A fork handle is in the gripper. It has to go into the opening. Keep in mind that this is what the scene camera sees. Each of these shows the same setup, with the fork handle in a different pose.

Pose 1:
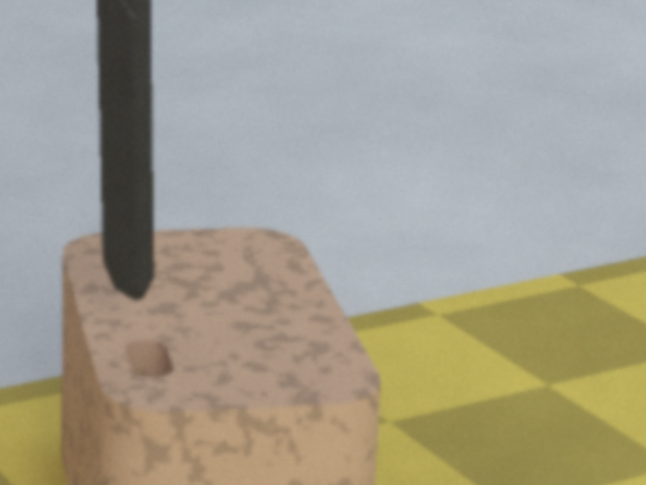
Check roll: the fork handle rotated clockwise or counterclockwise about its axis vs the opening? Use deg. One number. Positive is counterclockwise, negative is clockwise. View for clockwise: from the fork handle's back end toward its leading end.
+29

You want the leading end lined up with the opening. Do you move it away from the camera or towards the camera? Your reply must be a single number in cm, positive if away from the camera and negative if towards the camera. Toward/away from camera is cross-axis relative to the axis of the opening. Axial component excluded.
-0.34

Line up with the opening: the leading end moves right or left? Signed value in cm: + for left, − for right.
-0.33

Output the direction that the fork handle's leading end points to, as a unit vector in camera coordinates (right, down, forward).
[0.02, 0.92, 0.40]

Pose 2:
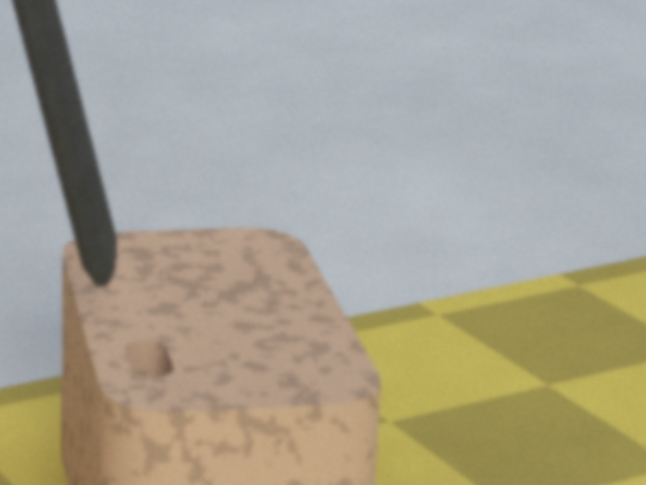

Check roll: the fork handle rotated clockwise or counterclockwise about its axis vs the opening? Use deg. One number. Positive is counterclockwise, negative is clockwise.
-21

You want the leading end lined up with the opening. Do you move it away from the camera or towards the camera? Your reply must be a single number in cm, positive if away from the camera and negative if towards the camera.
+0.65

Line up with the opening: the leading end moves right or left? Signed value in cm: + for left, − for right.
-0.66

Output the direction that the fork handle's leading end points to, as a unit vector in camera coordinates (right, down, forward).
[0.23, 0.91, 0.36]

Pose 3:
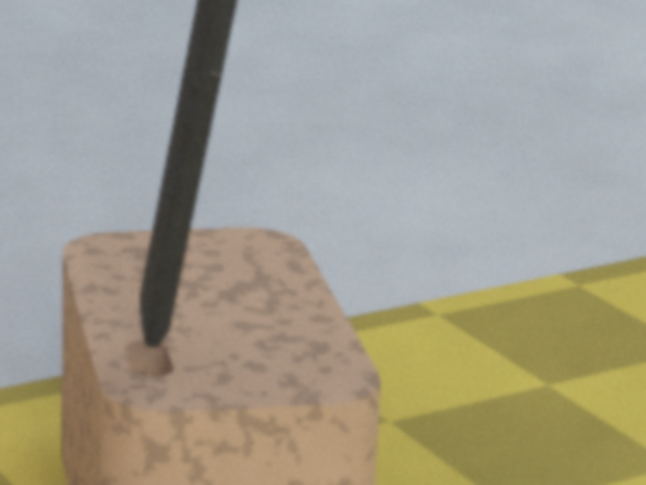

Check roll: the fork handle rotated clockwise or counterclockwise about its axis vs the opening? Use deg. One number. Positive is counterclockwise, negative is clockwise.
+1

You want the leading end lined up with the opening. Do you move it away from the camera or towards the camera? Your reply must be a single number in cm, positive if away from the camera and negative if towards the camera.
-0.01

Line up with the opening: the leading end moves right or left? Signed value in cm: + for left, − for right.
0.00

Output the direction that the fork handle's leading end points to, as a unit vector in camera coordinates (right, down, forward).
[-0.14, 0.85, 0.50]

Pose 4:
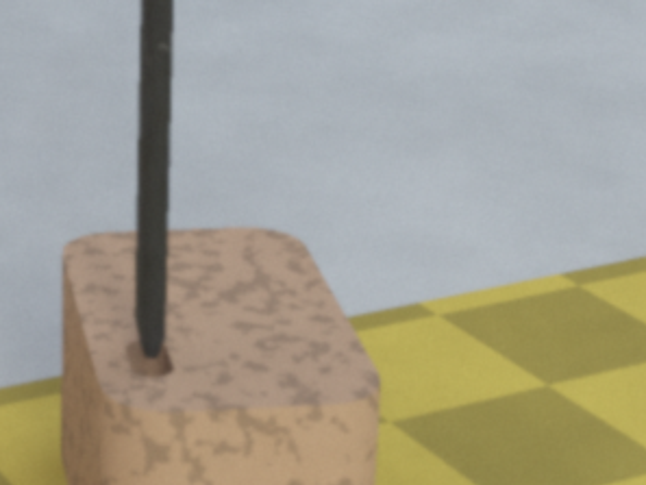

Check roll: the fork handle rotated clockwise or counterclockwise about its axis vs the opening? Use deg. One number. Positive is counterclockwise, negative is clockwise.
0

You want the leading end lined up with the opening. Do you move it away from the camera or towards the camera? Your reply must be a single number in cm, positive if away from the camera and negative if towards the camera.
0.00

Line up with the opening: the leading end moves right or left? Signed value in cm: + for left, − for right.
0.00

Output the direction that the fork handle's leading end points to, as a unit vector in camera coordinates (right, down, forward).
[-0.01, 0.95, 0.31]

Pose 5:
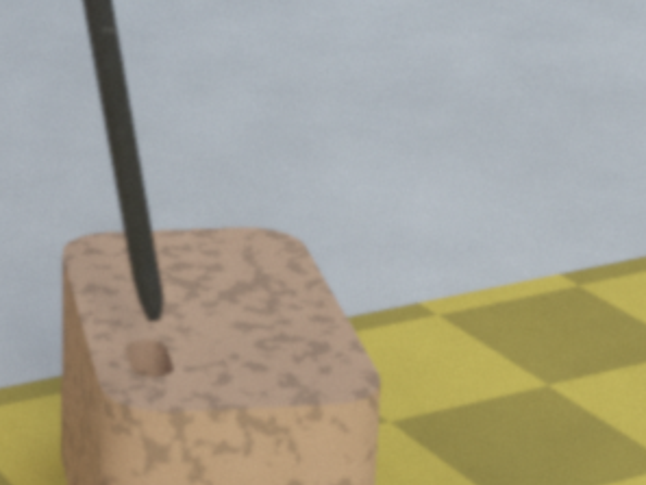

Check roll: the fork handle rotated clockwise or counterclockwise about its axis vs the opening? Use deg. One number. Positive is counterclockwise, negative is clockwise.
0

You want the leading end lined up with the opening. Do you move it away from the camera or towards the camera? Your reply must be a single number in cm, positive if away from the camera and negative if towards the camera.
+0.05

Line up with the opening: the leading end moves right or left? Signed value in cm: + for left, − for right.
+0.03

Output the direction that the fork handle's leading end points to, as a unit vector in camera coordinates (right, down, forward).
[0.16, 0.88, 0.44]

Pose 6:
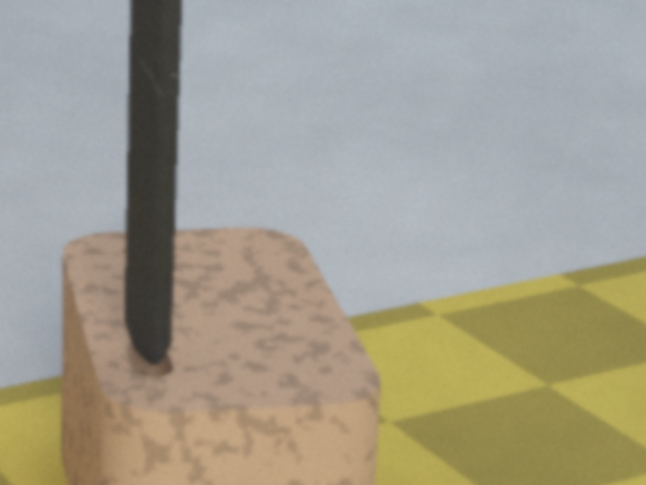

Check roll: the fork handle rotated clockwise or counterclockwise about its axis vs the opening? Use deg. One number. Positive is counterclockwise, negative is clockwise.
+22

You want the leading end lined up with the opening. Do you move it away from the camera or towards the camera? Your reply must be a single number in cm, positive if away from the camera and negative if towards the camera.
0.00

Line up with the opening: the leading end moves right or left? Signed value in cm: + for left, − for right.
-0.03

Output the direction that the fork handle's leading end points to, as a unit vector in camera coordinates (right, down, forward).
[-0.01, 0.89, 0.45]

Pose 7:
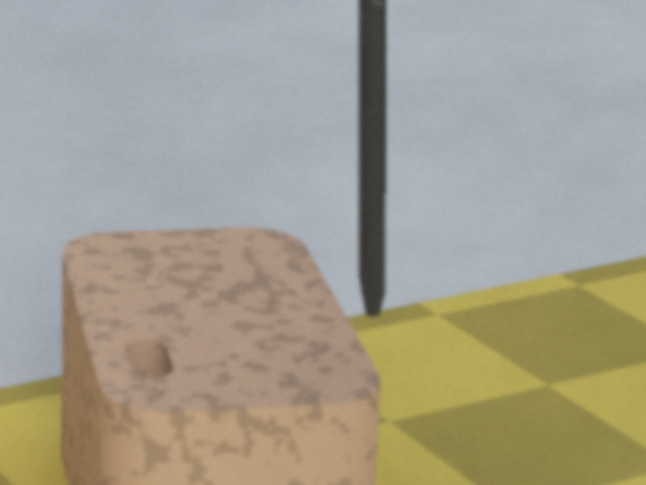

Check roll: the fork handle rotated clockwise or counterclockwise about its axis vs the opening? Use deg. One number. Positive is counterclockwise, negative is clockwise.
-10

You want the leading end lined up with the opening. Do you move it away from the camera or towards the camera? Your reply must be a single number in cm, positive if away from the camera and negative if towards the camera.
-0.76

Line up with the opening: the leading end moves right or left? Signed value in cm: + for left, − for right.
+3.29

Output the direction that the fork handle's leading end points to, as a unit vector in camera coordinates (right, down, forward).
[0.03, 0.96, 0.27]

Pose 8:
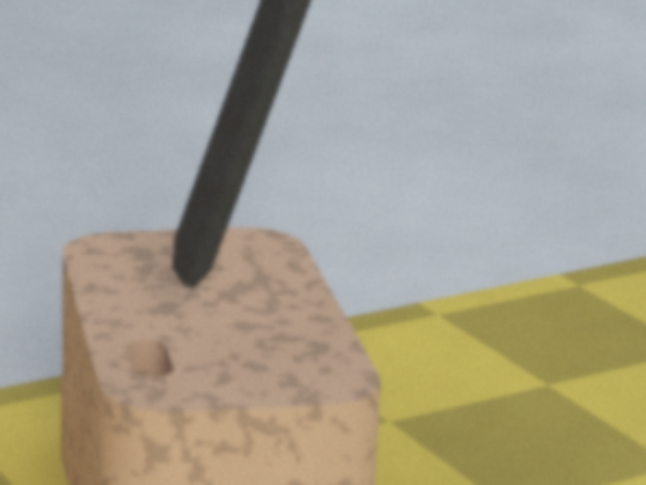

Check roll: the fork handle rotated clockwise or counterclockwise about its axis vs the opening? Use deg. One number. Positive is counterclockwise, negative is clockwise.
+12

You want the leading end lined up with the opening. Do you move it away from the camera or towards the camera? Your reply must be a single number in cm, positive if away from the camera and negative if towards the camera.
-0.52

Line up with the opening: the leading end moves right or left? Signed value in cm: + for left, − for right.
+0.49

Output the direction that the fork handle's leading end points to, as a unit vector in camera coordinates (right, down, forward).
[-0.30, 0.89, 0.33]
